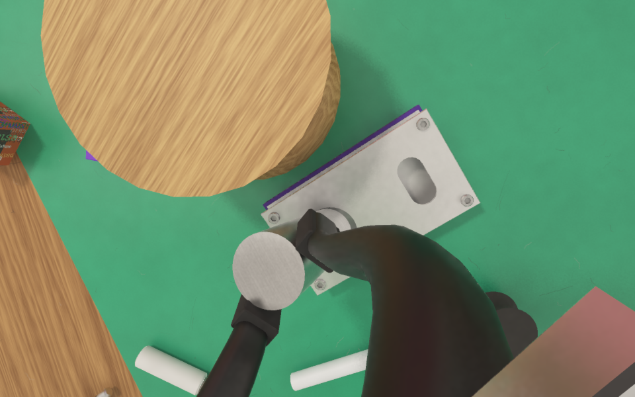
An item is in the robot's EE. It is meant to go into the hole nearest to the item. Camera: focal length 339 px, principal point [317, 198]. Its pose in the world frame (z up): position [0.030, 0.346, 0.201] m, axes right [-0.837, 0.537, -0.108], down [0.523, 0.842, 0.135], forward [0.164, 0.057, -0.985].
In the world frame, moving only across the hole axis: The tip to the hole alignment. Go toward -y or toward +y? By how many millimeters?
+y, 1.9 mm

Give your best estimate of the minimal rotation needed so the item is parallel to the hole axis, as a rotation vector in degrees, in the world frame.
[-14, -8, 1]

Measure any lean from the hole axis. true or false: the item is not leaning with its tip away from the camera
false

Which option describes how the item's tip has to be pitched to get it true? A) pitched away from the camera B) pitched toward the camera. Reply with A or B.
B

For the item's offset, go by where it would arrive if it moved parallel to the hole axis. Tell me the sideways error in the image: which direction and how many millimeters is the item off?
Left, 1.7 mm

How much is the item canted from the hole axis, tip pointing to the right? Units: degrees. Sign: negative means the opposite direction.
15

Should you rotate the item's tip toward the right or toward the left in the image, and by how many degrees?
Toward the left, 15°

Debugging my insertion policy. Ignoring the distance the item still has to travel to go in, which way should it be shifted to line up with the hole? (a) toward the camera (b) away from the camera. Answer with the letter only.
b

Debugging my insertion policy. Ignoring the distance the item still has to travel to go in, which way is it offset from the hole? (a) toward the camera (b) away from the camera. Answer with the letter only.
a
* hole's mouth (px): [330, 233]
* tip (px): [327, 233]
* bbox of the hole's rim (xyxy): [303, 207, 357, 258]
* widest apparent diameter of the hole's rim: 54 px
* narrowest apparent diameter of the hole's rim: 51 px
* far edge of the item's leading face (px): [325, 257]
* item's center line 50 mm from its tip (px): [291, 255]
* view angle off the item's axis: 19 degrees
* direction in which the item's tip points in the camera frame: [0.30, -0.08, 0.95]
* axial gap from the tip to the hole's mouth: 3.9 mm
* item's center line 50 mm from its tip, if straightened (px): [324, 274]
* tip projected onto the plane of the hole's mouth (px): [327, 231]
